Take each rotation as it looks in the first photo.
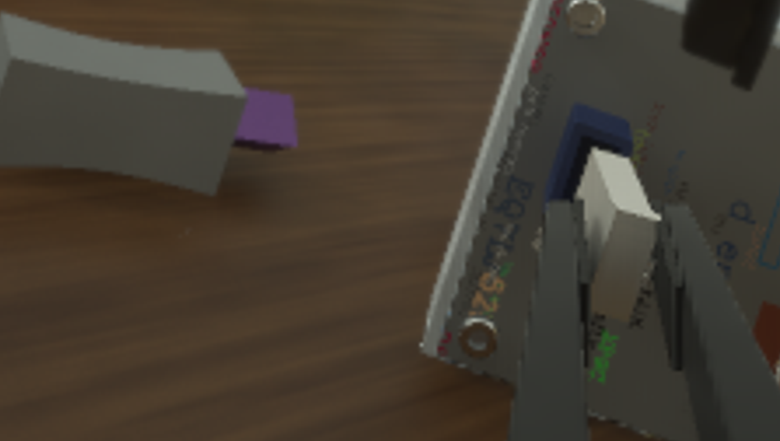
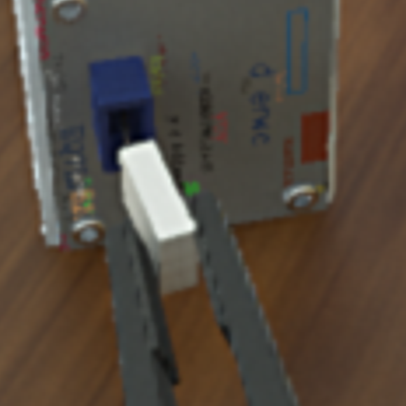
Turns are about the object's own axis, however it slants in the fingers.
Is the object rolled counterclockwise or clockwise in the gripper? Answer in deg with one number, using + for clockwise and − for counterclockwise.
18
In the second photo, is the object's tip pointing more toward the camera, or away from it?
Away
